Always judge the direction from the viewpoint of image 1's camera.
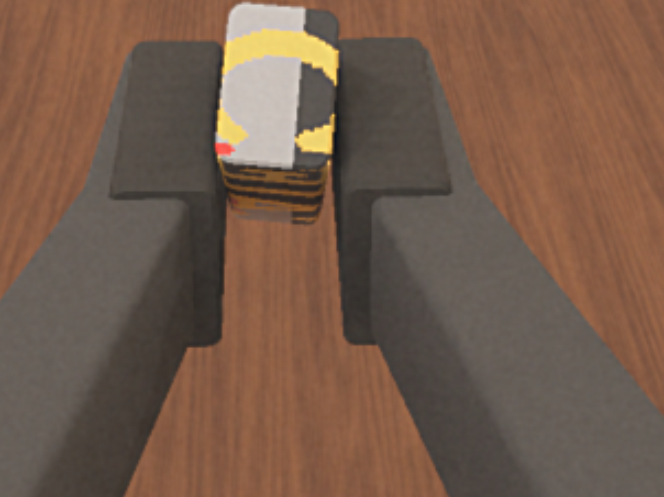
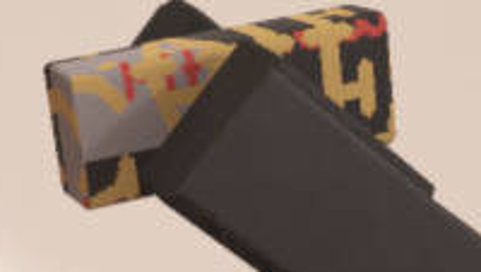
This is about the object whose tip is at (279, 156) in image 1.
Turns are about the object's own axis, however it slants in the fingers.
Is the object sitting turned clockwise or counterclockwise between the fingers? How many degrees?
clockwise, 6°
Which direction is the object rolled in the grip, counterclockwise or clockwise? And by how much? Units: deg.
clockwise, 6°
